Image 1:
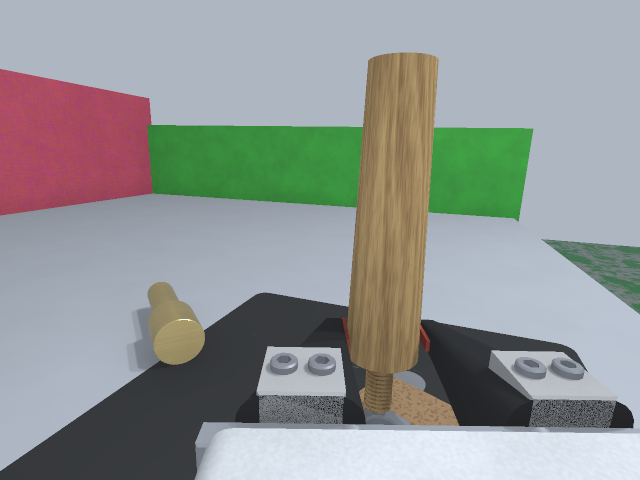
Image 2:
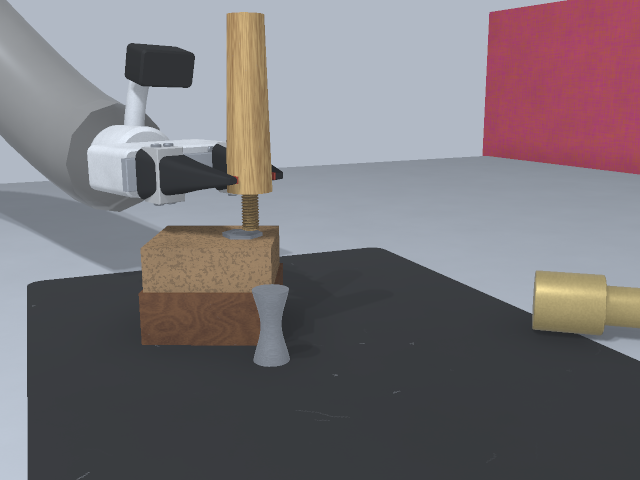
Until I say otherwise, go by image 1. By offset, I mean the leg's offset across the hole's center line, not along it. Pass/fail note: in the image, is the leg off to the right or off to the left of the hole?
Off to the left
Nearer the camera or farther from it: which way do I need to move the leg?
Nearer the camera.
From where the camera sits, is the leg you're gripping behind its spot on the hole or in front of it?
Behind
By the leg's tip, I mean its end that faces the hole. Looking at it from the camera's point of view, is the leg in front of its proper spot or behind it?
behind
